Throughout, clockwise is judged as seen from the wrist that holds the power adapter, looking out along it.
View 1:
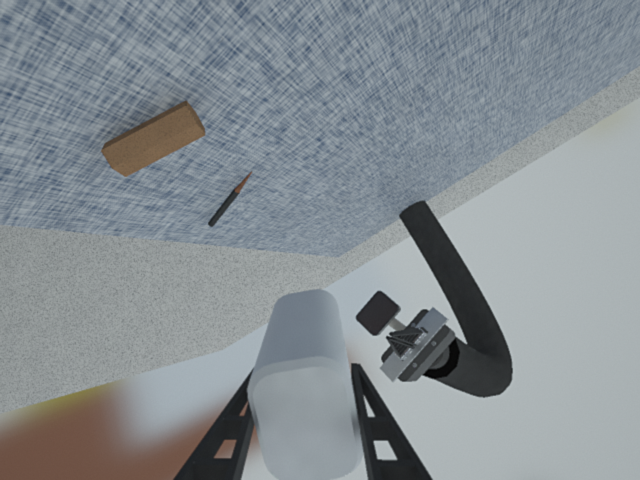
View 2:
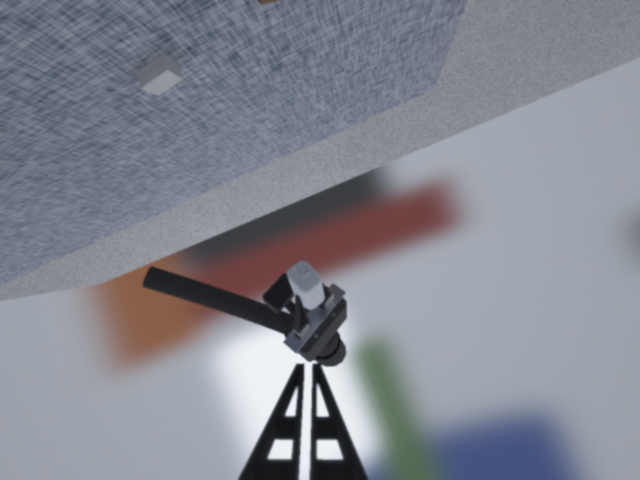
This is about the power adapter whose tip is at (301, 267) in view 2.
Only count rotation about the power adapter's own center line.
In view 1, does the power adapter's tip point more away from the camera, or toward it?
Away
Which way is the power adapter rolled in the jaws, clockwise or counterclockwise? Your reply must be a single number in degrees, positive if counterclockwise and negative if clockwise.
11
